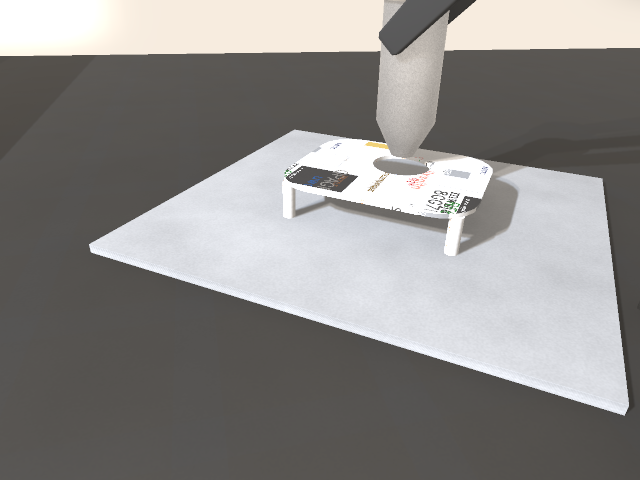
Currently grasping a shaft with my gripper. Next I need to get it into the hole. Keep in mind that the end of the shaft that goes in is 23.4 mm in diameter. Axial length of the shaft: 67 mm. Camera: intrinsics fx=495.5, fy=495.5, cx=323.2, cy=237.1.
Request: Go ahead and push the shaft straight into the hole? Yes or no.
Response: No. Move the shaft 1.9 mm towards the camera. Then guide it straight in.
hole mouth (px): (401, 164)
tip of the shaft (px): (402, 153)
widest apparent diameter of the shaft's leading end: 23 px
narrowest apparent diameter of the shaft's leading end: 8 px
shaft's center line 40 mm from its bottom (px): (412, 52)
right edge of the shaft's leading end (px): (413, 154)
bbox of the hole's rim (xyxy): [373, 155, 430, 175]
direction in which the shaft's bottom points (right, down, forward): [-0.01, 0.87, 0.50]
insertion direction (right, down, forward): [-0.02, 0.88, 0.48]
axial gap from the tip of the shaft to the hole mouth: 4.1 mm
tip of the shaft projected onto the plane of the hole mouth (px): (401, 163)
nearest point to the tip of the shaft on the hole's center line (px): (402, 155)
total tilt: 1°
